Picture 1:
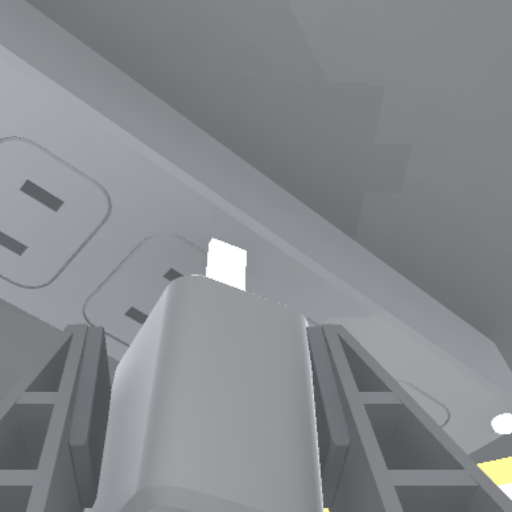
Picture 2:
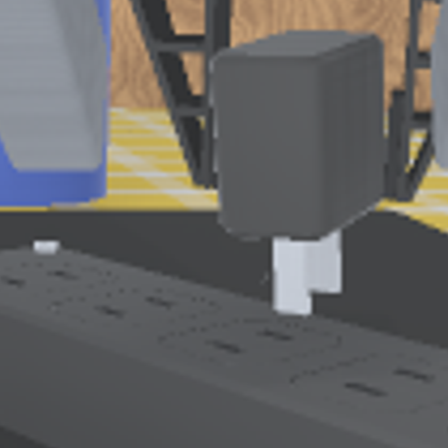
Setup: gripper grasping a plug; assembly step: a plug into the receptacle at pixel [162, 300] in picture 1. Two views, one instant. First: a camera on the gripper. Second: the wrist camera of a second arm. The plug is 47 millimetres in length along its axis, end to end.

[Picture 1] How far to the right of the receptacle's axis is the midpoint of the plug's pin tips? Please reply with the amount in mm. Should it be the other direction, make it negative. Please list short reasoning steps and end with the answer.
Tip at x=212, y=268, receptacle at x=162, y=300
Gap along the axis ≈ 4.8 mm
Pushed straight in, it lands at x=211, y=251
Its miss has a component of 48.3 px right
Scale that way ≈ 5.24 px/mm
Offset = 48.3 / 5.24 = 9.2 mm
Answer: 9.2
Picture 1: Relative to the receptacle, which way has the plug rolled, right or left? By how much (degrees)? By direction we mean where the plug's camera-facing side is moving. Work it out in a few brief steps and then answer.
Across its tip, its midline runs from x=195, y=262 to x=228, y=274
Matched to the receptacle, that would run from x=198, y=259 to x=225, y=276
So it's rolled about 15° left
Answer: 15° left
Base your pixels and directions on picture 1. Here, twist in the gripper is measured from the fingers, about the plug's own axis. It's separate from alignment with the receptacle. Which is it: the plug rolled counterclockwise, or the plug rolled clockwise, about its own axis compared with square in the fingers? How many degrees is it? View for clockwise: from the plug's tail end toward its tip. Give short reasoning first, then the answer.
Across its tip, its midline runs from x=195, y=262 to x=228, y=274
Square in the fingers, that would run from x=194, y=267 to x=229, y=269
So it's rolled about 23° clockwise
Answer: 23° clockwise
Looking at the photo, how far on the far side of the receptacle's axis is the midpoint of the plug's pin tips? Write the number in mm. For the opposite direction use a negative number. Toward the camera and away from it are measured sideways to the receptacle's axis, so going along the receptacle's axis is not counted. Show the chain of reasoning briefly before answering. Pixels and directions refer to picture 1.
Picture 1: tip at x=212, y=268, receptacle at x=162, y=300
Picture 2: tip at x=309, y=302, receptacle at x=251, y=341
Let g be the gap along the axis, d the offset away from picture 1's camera, and s the offset to the right in picture 1
s ≈ 9.2 mm
In picture 1 it looks -6.2 mm out along the axis: 0.68 g + 0.73 d - 0.04 s = -6.2
In picture 2 it looks 7.5 mm out along the axis: 0.97 g - 0.25 d - 0.03 s = 7.5
Solving: g = 4.8 mm, d = -12.5 mm
Answer: -12.5
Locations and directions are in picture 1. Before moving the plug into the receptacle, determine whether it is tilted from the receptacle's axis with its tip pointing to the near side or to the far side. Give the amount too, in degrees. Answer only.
7° to the near side
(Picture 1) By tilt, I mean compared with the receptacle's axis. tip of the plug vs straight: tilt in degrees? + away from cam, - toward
-7°
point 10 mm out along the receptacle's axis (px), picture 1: x=160, y=338
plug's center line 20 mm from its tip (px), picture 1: x=204, y=364
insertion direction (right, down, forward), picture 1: [0.01, -0.54, 0.84]
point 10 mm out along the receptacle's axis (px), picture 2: x=253, y=285
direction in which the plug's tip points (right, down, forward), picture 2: [0.05, 0.95, 0.30]
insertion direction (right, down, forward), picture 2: [-0.05, 0.98, 0.19]
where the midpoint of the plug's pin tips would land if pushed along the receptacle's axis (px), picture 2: x=308, y=327
